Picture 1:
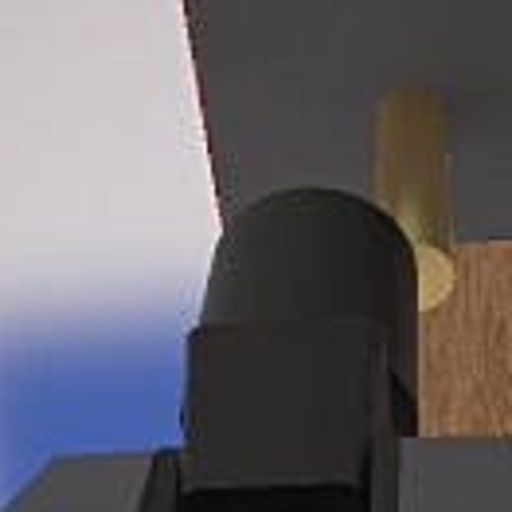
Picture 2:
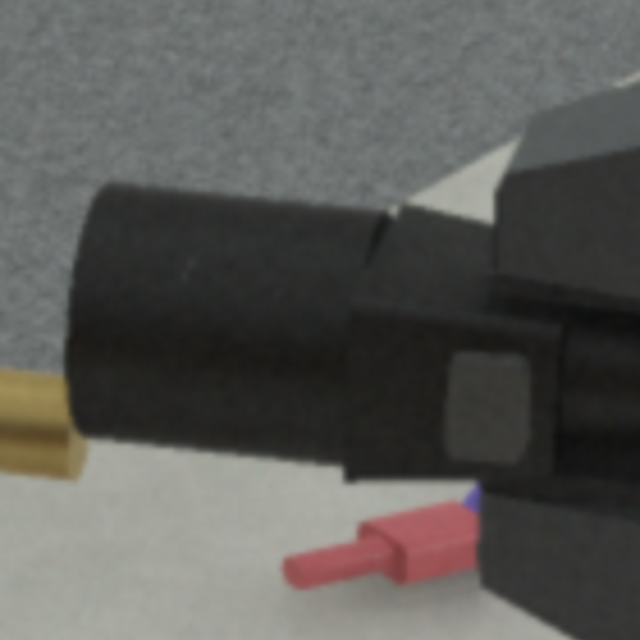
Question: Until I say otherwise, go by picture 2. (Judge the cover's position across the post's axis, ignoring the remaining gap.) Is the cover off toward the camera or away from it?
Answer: toward
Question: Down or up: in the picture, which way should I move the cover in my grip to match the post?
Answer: down
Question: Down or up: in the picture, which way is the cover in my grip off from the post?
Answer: up
